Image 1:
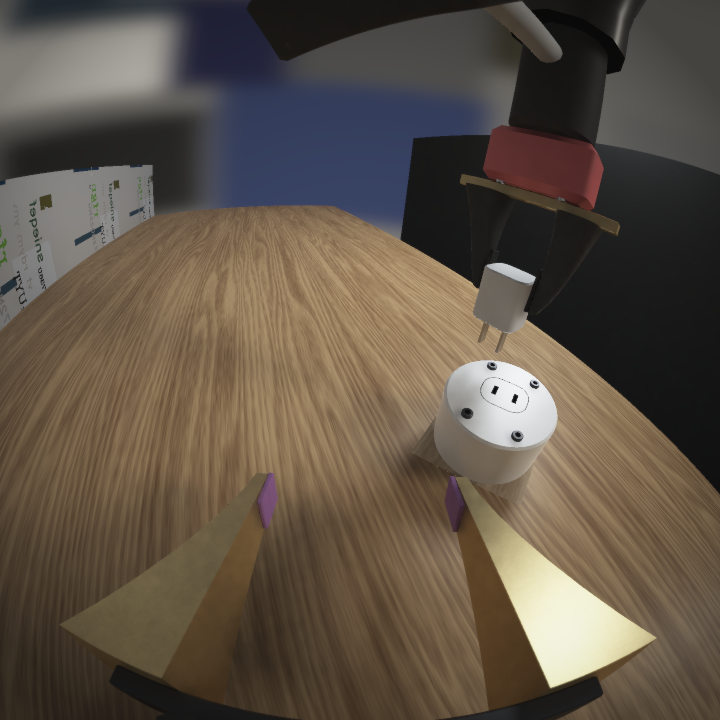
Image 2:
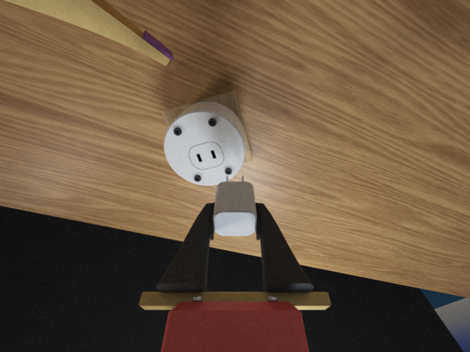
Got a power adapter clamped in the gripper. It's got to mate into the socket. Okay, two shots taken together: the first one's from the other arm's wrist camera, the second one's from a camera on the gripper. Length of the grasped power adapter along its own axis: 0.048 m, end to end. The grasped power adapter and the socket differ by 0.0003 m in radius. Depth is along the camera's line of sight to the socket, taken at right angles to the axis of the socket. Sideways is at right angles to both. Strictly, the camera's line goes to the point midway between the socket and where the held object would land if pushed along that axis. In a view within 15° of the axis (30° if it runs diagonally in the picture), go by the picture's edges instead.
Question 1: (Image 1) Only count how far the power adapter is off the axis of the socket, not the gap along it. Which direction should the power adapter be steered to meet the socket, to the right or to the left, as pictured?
It should be steered to the right.

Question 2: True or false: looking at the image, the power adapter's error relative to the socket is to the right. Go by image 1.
False

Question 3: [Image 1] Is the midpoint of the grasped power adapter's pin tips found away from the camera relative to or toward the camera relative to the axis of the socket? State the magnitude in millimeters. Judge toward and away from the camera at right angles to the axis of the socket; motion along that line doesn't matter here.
Away, 21.9 mm

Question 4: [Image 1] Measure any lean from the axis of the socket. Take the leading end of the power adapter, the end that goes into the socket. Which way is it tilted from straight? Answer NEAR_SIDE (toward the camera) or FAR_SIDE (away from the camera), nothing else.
NEAR_SIDE

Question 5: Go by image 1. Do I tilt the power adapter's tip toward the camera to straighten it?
No.

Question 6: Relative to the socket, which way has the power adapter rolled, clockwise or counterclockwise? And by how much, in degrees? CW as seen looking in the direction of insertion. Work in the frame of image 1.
Clockwise, 15°

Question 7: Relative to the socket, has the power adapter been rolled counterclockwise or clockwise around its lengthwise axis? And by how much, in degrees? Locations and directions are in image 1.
Clockwise, 15°

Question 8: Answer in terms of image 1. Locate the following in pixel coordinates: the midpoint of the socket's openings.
(504, 394)

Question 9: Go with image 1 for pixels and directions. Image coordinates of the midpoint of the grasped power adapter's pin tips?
(489, 346)

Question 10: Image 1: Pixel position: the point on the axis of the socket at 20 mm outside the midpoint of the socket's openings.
(515, 367)

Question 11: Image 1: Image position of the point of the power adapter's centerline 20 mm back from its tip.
(499, 317)

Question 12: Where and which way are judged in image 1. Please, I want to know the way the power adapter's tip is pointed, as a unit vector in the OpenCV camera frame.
[-0.09, 0.82, 0.57]

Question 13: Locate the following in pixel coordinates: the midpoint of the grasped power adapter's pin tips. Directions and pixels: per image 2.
(235, 178)

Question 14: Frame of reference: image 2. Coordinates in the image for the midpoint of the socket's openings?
(206, 156)

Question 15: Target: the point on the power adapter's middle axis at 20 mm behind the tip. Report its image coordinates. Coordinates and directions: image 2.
(235, 195)

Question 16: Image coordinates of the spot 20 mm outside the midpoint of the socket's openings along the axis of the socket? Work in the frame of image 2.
(202, 167)

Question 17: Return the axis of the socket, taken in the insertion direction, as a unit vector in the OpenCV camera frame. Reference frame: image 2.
[0.01, -0.51, 0.86]

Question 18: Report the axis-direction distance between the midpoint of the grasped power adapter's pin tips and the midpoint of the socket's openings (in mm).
11.9 mm

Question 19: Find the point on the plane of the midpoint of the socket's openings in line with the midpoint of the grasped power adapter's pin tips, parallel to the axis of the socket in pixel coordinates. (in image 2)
(235, 171)

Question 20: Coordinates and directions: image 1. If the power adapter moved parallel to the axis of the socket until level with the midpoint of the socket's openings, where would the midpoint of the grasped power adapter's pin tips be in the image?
(484, 361)
